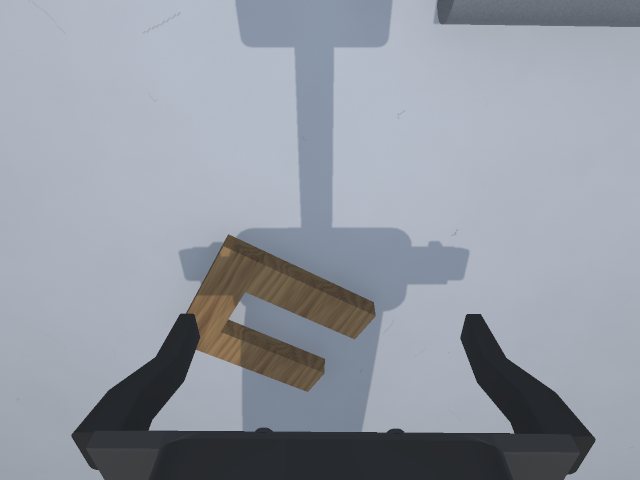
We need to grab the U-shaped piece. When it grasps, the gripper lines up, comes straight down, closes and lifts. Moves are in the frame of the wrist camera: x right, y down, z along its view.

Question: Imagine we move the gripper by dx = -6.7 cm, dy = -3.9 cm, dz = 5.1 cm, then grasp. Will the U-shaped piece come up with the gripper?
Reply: No

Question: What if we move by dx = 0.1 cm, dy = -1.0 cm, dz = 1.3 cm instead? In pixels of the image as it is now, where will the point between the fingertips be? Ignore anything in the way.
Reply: (330, 298)

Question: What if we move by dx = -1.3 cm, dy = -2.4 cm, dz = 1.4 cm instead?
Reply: (298, 265)

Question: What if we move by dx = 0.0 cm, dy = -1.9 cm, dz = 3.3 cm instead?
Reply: (327, 272)
